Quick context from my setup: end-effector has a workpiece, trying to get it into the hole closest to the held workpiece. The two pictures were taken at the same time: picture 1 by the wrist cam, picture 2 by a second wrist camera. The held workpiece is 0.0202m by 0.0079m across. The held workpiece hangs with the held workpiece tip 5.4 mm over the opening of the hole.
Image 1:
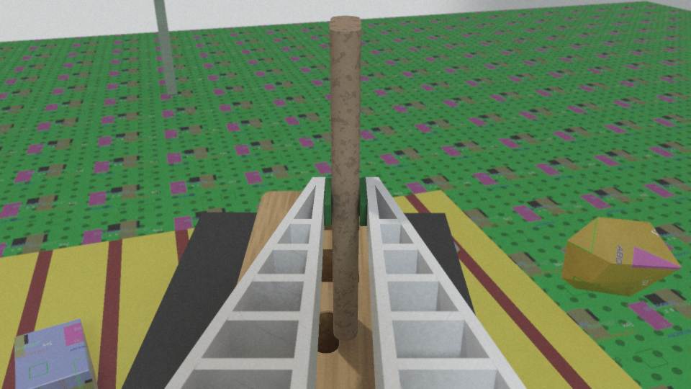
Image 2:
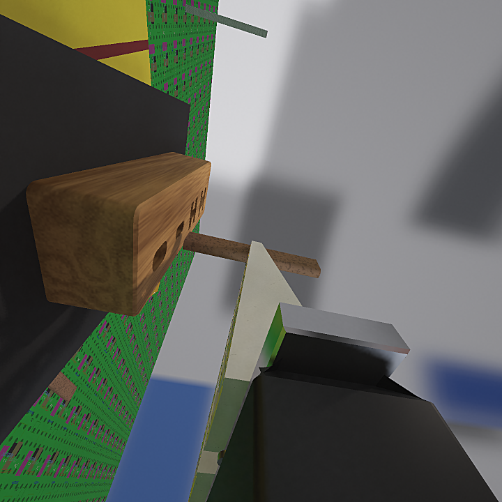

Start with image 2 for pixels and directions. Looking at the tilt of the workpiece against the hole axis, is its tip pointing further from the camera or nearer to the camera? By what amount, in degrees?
0 deg
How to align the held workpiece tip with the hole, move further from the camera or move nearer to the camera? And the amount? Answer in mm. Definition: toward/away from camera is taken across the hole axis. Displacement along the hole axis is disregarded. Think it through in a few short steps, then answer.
Image 2: tip at (186, 240), hole at (180, 229)
Image 1: tip at (345, 320), hole at (326, 330)
Let g be the gap along the axis, d the offset away from image 2's camera, and s the offset downward in image 2
s ≈ 6.1 mm
In image 2 it looks 5.7 mm out along the axis: 0.98 g + 0.21 d = 5.7
In image 1 it looks 6.3 mm across the axis (right is positive): 0.47 d + 0.88 s = 6.3
Solving: g = 5.4 mm, d = 2.0 mm
=> Nearer, 2.0 mm
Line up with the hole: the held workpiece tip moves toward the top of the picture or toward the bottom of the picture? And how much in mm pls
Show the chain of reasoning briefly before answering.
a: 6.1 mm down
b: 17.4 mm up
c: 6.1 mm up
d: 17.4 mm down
Tip at (186, 240), hole at (180, 229)
Gap along the axis ≈ 5.4 mm
Pushed straight in, it lands at (179, 238)
Its miss has a component of 8.7 px toward the bottom of the picture
Scale that way ≈ 1.43 px/mm
Offset = 8.7 / 1.43 = 6.1 mm
=> c
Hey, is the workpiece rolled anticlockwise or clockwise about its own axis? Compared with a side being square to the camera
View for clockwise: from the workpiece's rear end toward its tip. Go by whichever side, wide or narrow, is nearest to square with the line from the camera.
Anticlockwise
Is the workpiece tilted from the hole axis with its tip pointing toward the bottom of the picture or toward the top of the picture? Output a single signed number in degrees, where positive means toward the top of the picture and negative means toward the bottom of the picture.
0
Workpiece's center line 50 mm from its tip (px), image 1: (345, 187)
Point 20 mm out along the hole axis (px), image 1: (325, 283)
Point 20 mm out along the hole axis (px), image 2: (208, 236)
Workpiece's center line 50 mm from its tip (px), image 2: (255, 255)
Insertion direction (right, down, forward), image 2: [-0.97, -0.21, -0.11]
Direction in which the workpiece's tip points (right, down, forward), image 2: [-0.97, -0.21, -0.11]
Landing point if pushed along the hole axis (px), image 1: (345, 332)
